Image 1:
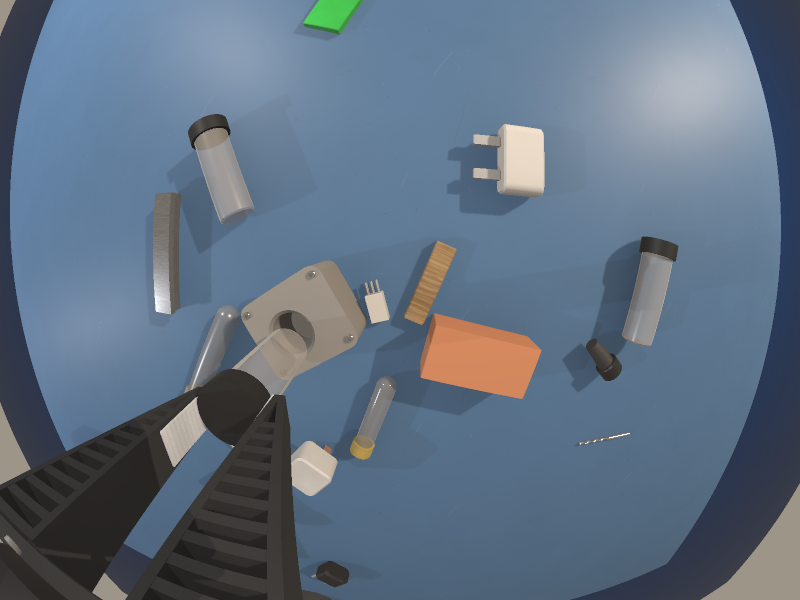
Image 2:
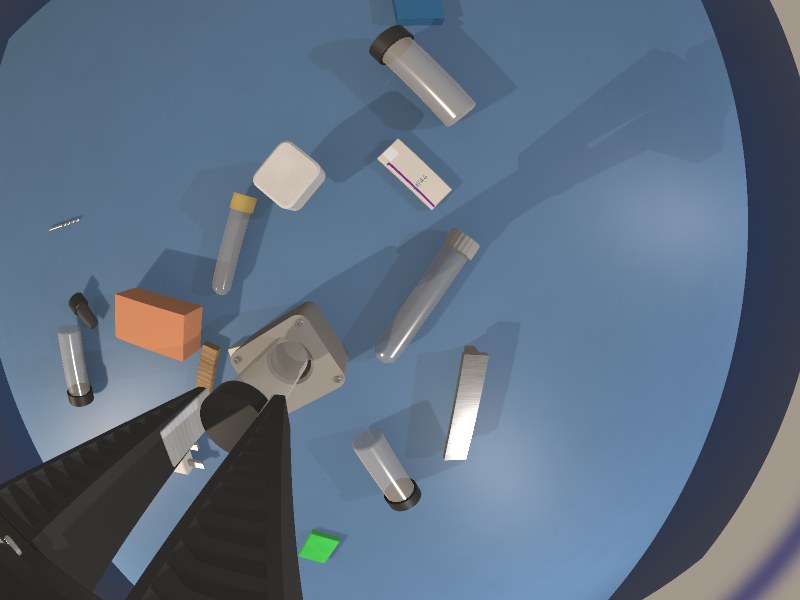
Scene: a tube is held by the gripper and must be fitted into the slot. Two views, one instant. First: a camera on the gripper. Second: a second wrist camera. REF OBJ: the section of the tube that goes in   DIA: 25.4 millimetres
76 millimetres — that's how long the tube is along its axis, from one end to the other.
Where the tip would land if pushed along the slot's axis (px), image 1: (290, 345)
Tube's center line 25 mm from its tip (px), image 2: (273, 374)
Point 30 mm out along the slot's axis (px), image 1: (270, 352)
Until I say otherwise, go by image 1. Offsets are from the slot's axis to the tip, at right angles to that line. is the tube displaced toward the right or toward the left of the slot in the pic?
toward the left
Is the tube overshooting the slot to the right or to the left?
left
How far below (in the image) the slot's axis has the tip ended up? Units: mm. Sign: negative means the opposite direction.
+6.6
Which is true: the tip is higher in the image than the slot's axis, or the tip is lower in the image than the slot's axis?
Lower
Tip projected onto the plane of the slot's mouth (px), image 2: (290, 352)
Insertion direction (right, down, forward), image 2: [-0.08, -0.21, 0.97]
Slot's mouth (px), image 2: (289, 362)
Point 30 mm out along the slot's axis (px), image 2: (277, 384)
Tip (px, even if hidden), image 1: (286, 348)
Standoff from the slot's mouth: 6.2 mm
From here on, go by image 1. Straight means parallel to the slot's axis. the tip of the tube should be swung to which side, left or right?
right
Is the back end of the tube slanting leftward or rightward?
It slants rightward.
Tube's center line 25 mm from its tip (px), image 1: (272, 365)
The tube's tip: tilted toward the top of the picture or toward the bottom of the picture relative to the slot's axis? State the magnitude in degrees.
0°
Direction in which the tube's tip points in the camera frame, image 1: [-0.01, -0.21, 0.98]
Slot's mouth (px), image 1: (291, 334)
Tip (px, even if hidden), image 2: (287, 356)
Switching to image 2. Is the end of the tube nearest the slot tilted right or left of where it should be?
right
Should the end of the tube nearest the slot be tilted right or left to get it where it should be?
left
